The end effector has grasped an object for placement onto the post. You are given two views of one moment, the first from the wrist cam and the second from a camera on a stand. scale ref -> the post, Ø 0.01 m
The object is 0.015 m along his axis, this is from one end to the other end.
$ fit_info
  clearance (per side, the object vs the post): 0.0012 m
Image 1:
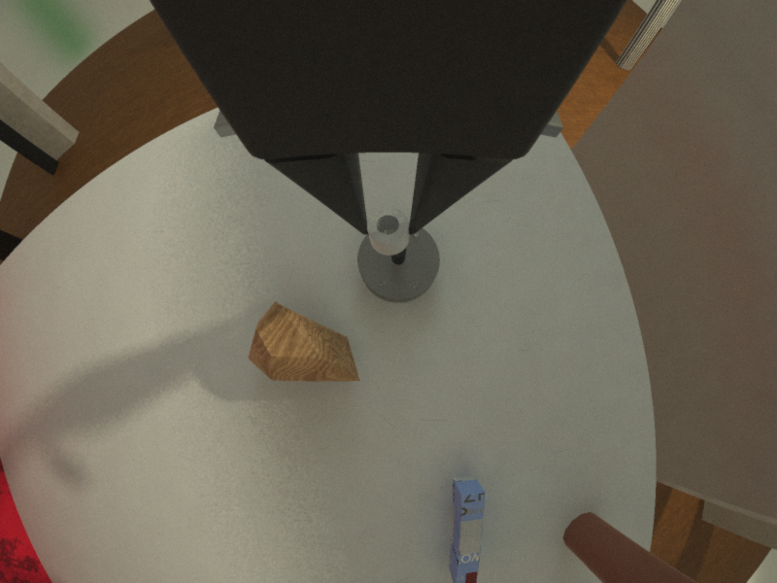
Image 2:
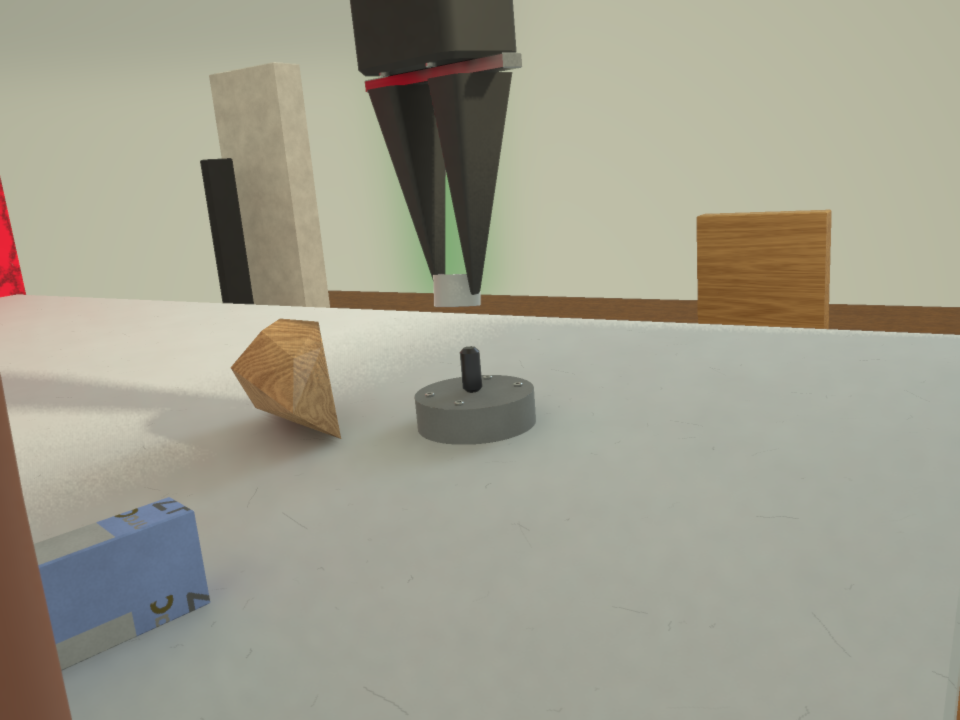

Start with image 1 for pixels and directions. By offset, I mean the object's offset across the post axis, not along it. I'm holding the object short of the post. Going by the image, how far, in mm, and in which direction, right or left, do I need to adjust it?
5.7 mm, right
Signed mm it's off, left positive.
5.7 mm
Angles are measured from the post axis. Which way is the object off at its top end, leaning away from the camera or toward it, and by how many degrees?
Away from the camera, 7.1°
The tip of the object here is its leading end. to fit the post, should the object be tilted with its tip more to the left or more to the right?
left
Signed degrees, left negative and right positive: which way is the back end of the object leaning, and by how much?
-3.7°
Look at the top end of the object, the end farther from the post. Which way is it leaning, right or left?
Left
